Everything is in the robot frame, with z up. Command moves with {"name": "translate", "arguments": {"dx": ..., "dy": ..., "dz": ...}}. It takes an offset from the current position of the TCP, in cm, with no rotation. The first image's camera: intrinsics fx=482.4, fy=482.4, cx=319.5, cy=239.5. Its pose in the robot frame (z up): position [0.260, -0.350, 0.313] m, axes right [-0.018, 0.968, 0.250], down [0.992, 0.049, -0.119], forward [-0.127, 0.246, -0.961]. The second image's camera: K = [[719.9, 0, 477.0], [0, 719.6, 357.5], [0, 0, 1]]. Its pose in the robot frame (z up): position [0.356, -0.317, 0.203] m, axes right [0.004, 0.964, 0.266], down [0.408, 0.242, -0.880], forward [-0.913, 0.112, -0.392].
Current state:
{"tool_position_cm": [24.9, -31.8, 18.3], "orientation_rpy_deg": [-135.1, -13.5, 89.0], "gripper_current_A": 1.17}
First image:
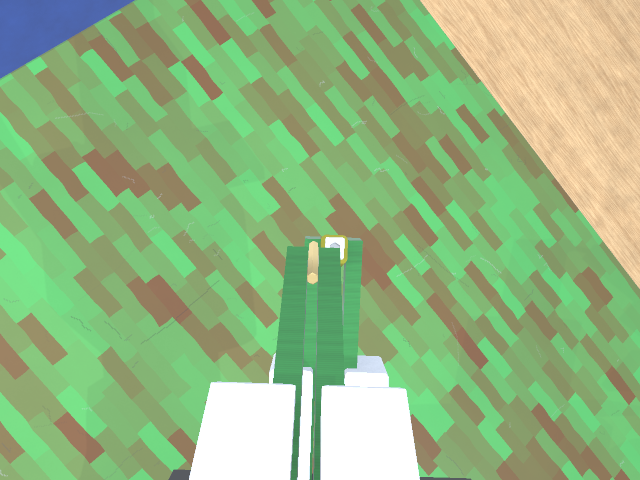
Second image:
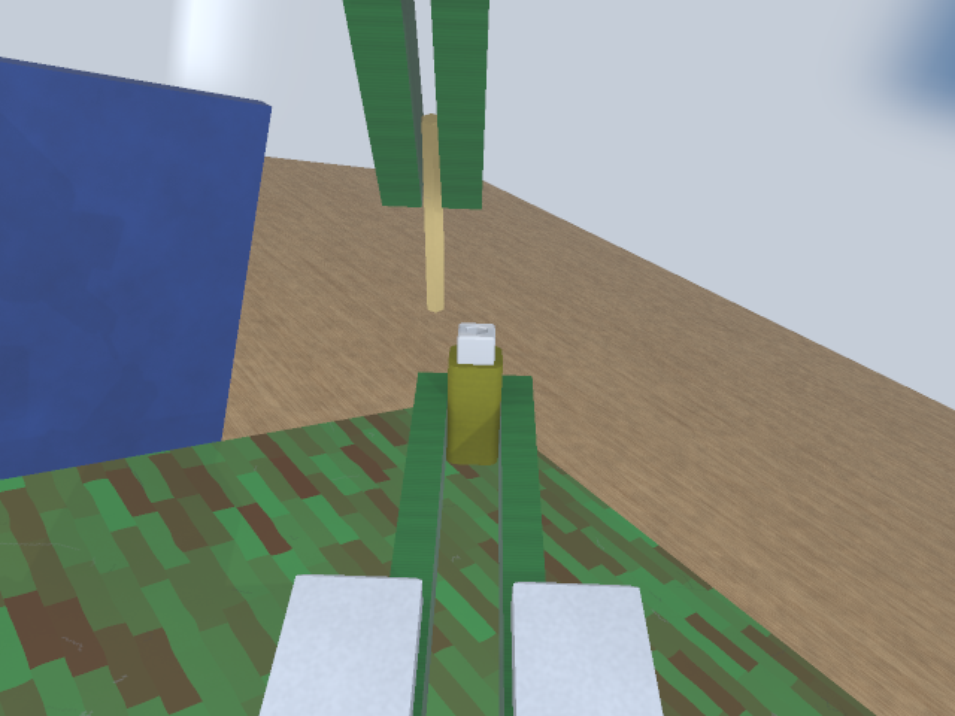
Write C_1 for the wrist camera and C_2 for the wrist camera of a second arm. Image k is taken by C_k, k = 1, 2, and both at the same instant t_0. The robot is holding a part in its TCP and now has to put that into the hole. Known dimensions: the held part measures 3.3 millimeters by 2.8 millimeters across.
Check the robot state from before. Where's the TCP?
[24.9, -31.8, 18.3]
